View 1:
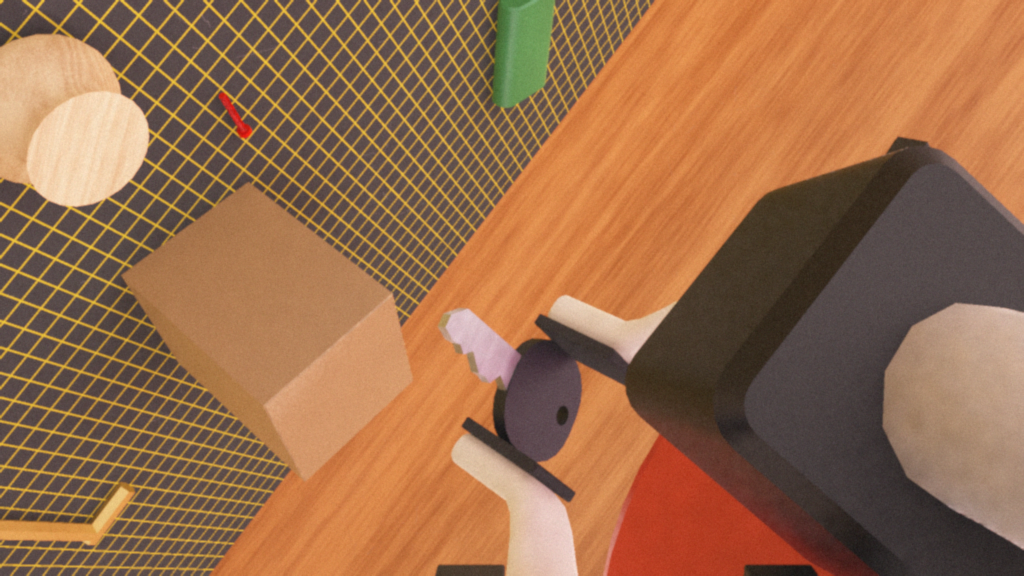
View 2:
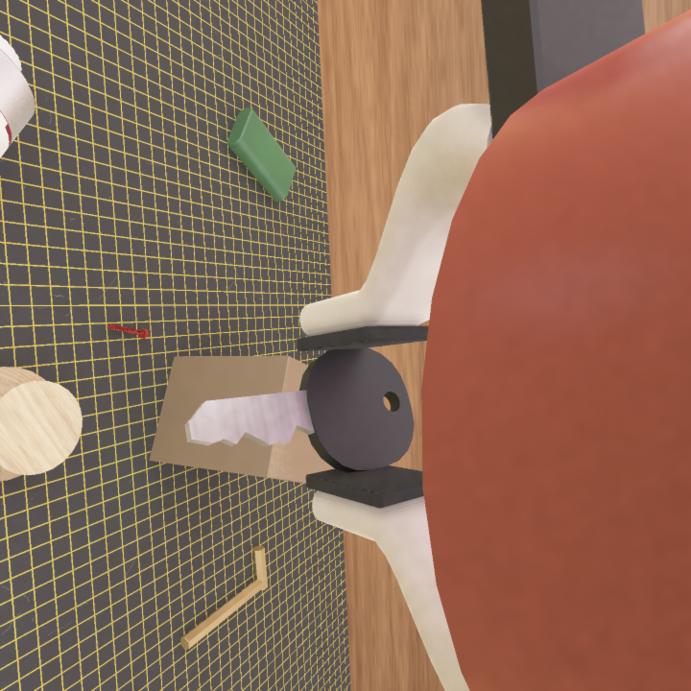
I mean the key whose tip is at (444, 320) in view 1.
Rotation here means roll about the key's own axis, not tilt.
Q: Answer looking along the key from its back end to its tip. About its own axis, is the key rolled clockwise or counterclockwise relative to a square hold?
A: clockwise
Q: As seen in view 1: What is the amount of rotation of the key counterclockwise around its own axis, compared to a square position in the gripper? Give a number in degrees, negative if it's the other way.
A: 16
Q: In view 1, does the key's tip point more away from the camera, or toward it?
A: toward
